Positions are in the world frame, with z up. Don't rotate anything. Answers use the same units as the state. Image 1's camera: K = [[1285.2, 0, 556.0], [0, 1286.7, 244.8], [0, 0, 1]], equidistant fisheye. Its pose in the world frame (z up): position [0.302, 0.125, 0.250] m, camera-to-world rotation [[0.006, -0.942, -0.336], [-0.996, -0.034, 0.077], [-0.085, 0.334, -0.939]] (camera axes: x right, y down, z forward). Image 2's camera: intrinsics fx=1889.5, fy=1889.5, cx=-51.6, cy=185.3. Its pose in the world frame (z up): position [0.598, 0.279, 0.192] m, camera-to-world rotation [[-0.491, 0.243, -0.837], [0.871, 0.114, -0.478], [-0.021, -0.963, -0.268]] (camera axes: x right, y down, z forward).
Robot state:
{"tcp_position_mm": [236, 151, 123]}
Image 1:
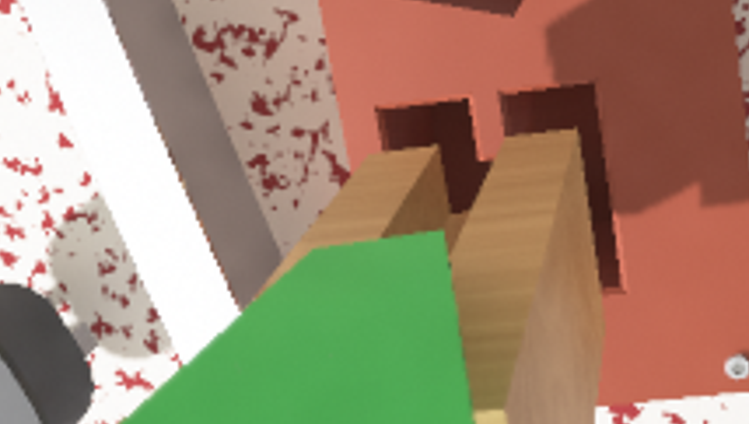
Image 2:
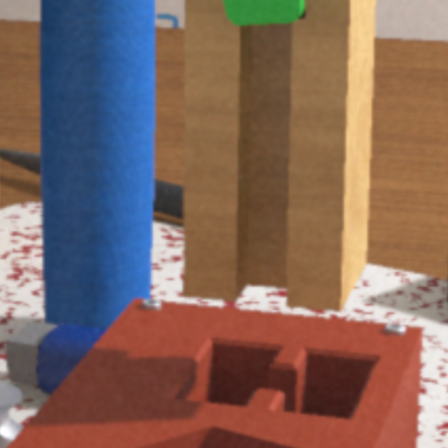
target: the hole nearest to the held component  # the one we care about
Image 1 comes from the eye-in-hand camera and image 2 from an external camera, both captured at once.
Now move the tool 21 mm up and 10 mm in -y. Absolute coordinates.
[236, 141, 144]
